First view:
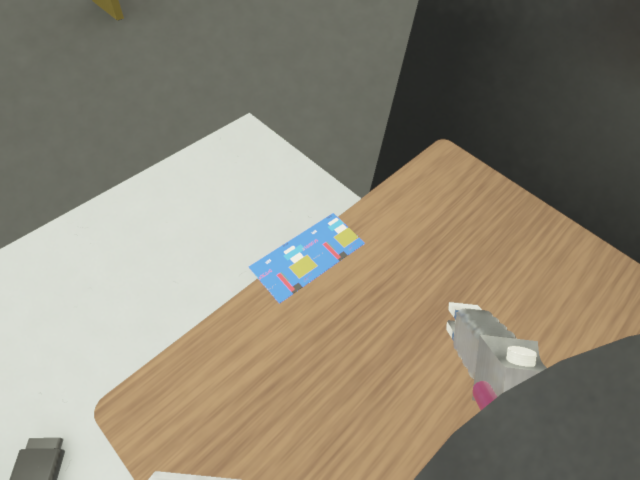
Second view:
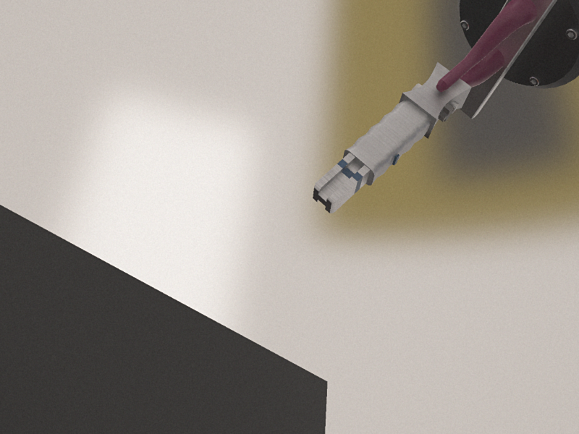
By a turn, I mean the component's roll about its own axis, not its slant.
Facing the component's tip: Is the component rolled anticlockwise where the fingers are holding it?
Yes

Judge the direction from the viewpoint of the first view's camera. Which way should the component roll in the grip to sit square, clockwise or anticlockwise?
Anticlockwise

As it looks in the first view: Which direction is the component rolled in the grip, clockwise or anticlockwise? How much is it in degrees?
Clockwise, 4°

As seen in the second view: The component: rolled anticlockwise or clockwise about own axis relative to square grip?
Anticlockwise

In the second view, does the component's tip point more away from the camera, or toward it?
Toward

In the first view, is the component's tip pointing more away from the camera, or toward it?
Away
